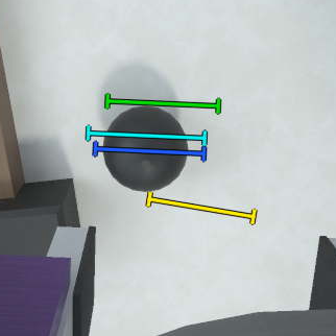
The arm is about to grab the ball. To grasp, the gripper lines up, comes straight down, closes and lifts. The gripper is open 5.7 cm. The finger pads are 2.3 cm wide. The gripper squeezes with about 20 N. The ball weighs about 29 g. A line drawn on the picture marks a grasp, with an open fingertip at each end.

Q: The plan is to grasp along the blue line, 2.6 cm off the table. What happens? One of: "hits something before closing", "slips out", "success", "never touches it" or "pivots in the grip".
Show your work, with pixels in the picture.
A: Open fingertips: [95, 148] and [203, 153]
Way in: clear.
The fingers overlap it by 1.9 cm from their tips.
Width at the pads: 4.3 cm
Once gripped, the pads press on it about 10° from head-on.
Weight: about 29 g
Center of mass: [145, 148], 0.0 cm horizontally from the middle of where it's gripped
The pads can hold that.
Answer: success
